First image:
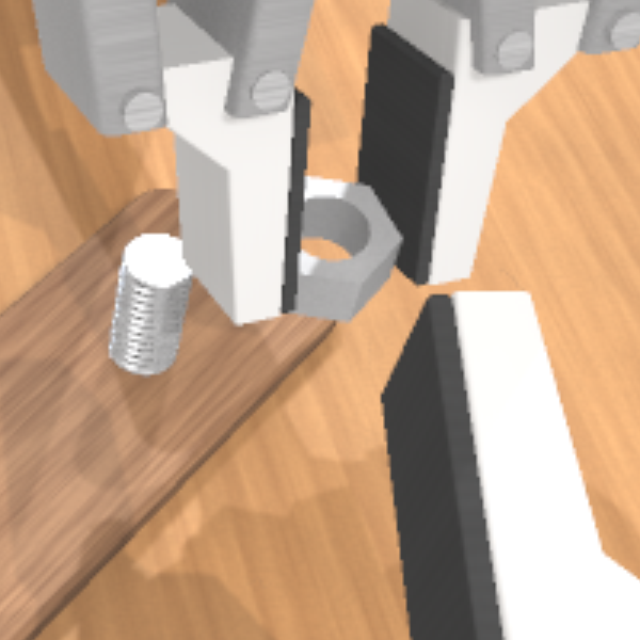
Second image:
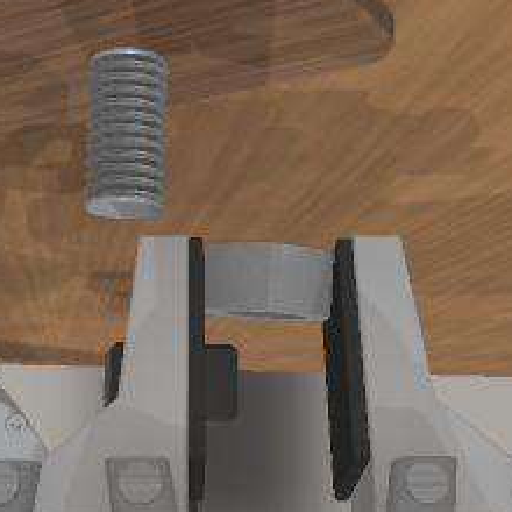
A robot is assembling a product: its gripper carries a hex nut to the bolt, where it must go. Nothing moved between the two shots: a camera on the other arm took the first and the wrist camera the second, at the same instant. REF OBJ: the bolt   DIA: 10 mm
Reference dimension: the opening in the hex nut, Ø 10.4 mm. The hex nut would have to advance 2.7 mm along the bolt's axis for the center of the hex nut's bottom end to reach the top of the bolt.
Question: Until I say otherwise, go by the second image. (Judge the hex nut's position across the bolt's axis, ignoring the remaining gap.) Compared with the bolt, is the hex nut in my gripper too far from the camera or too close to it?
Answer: It's too far from the camera.
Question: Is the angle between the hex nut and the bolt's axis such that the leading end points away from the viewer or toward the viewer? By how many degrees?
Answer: 4° toward
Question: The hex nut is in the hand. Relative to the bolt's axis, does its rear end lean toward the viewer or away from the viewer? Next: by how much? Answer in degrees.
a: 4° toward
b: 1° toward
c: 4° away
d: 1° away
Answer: c
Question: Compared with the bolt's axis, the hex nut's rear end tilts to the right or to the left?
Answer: left
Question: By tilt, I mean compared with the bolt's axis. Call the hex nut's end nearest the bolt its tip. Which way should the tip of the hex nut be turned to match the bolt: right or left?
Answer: Left
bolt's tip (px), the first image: [159, 258]
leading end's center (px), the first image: [317, 269]
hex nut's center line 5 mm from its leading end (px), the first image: [324, 245]
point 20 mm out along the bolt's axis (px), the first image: [178, 148]
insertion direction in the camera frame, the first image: [-0.06, 0.63, 0.78]
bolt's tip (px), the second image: [124, 210]
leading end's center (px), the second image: [268, 249]
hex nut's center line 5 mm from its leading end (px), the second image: [266, 288]
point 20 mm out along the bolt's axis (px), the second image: [119, 376]
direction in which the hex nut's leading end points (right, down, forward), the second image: [0.07, -0.99, 0.10]
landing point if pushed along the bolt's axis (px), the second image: [268, 229]
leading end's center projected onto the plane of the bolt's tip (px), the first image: [313, 283]
